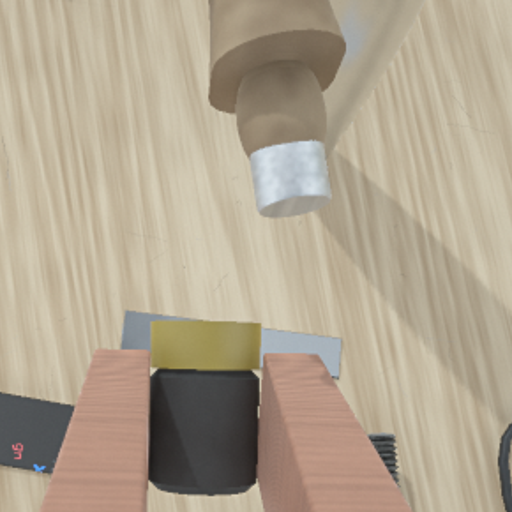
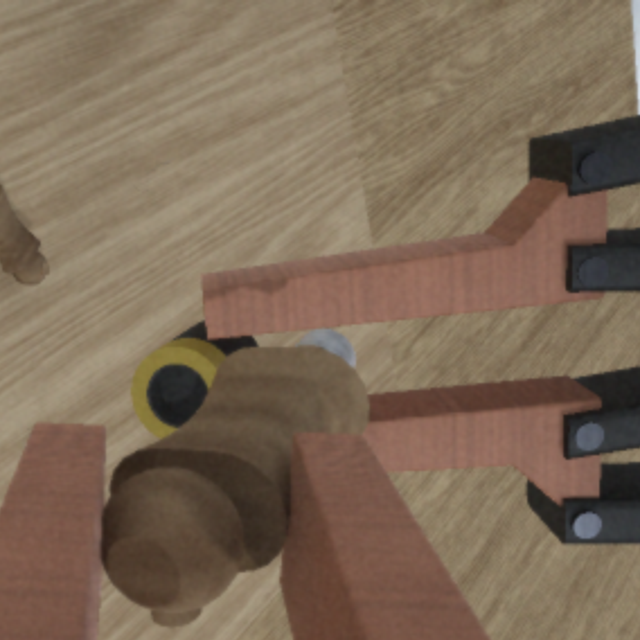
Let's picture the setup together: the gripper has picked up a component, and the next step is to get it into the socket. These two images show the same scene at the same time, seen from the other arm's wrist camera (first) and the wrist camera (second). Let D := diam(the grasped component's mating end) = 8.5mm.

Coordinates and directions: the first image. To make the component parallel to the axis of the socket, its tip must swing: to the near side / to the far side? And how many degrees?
Far side, 7°

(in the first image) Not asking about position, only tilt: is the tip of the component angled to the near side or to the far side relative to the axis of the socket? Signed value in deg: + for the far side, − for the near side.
-7

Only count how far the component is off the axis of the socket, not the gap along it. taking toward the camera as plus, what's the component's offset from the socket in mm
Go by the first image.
+26.0 mm

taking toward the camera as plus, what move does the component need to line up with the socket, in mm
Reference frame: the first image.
-26.0 mm
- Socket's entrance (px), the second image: [177, 396]
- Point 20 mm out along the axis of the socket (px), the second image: [133, 431]
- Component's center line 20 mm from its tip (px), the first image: [268, 36]
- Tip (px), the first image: [294, 206]
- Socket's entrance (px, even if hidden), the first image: [206, 322]

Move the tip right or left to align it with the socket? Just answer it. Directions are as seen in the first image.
Left

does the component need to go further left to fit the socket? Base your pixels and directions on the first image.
yes
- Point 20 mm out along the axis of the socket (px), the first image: [209, 180]
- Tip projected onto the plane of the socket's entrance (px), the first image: [291, 317]
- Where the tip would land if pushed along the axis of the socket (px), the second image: [344, 337]

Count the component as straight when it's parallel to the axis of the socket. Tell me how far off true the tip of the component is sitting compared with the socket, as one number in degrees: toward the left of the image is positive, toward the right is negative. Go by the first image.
-10°

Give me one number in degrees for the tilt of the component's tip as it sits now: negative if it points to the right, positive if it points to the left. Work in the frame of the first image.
-10°
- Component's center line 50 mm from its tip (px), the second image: [174, 535]
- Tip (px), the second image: [327, 356]
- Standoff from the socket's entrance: 12.4 mm
